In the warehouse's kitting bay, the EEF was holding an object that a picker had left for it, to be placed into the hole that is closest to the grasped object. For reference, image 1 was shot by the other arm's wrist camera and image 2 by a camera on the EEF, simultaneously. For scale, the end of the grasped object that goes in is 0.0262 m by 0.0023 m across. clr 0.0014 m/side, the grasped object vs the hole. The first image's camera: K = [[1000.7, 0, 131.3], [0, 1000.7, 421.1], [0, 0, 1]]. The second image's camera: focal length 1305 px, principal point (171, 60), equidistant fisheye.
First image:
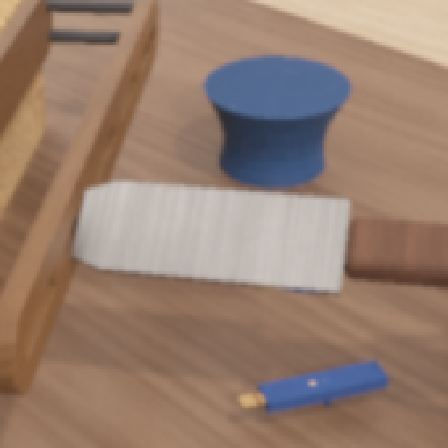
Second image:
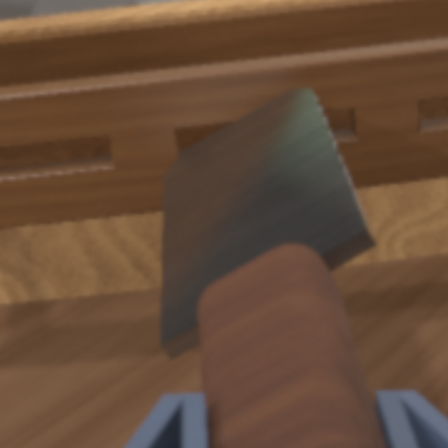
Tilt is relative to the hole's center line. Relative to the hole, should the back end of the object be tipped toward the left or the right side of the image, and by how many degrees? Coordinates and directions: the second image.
Toward the right side, 2 degrees

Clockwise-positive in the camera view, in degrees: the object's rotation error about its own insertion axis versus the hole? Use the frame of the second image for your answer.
-26°

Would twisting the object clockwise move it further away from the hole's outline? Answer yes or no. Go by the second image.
No

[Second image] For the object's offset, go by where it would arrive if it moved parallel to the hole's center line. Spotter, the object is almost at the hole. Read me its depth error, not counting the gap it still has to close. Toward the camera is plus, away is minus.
+3.9 mm

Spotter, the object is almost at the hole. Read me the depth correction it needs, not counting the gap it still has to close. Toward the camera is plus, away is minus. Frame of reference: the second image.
-3.9 mm
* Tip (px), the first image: (79, 223)
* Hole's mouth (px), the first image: (77, 223)
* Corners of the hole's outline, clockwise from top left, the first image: (87, 187), (88, 204), (65, 262), (64, 245)
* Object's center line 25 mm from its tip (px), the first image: (174, 232)
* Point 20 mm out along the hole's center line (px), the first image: (152, 228)
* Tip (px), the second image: (238, 123)
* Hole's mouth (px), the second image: (267, 134)
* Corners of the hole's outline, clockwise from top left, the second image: (175, 129), (355, 109), (357, 138), (179, 159)
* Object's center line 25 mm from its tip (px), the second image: (246, 173)
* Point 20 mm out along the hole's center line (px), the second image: (282, 173)
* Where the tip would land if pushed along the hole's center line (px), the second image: (237, 120)
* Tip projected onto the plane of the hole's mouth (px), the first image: (72, 223)

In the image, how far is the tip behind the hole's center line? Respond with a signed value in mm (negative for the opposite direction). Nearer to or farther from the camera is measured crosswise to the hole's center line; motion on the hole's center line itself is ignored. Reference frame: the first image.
-5.5

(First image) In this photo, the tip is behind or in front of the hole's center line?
In front
